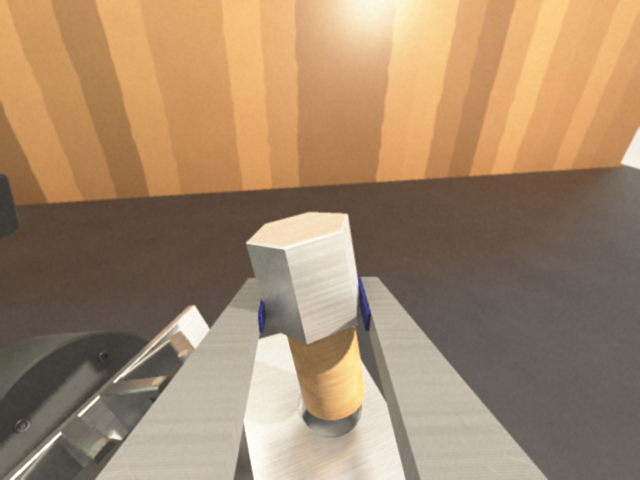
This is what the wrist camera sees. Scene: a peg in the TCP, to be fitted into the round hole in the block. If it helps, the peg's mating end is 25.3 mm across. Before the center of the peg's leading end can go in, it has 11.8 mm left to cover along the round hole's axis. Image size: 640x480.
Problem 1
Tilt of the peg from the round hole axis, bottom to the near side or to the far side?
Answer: Near side
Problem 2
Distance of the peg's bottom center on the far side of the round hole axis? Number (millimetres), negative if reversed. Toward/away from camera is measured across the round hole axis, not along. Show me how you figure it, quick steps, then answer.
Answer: Bottom at [334, 396], round hole at [329, 403]
Gap along the axis ≈ 11.8 mm
Pushed straight in, it lands at [333, 412]
Its miss has a component of 8.6 px to the near side
Scale that way ≈ 2.25 px/mm
Offset = 8.6 / 2.25 = 3.8 mm
So: -3.8
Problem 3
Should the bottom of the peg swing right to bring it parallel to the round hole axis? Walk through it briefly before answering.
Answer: Bottom at [334, 396]
50 mm back along its center line: [311, 288]
If it were straight, that would be at [341, 302]
The difference has a component of 31.2 px left
At about 2.95 px/mm, that's 31.2 / 2.95 = 10.6 mm
Its tail end leans asin(10.6 / 50) = 12° that way, so its bottom points right
So: No
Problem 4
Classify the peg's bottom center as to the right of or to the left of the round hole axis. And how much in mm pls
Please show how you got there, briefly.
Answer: Bottom at [334, 396], round hole at [329, 403]
Gap along the axis ≈ 11.8 mm
Pushed straight in, it lands at [333, 412]
Its miss has a component of 4.5 px right
Scale that way ≈ 2.33 px/mm
Offset = 4.5 / 2.33 = 1.9 mm
So: 1.9 mm right
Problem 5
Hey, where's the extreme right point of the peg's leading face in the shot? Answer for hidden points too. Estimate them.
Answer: [361, 394]
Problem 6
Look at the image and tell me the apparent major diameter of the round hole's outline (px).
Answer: 60
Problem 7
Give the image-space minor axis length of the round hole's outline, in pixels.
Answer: 56
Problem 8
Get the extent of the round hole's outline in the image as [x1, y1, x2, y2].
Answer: [300, 377, 359, 434]
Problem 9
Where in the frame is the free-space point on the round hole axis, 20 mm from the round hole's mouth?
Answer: [331, 374]
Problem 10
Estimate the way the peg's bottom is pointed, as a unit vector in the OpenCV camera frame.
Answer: [0.18, 0.93, 0.33]
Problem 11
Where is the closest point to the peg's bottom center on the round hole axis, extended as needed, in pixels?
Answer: [330, 387]
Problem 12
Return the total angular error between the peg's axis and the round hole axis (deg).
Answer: 16
